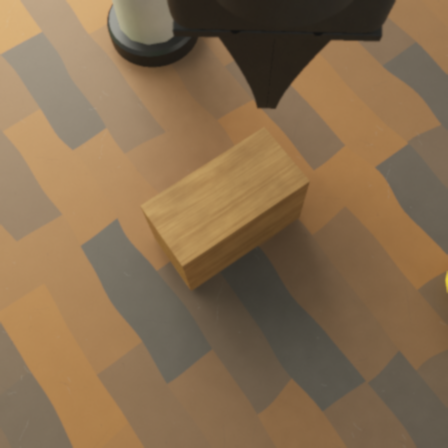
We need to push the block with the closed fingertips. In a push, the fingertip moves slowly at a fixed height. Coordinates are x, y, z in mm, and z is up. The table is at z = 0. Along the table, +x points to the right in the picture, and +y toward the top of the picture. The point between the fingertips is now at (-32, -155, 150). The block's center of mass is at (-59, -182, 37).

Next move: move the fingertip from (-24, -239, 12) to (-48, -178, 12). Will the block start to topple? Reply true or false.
false
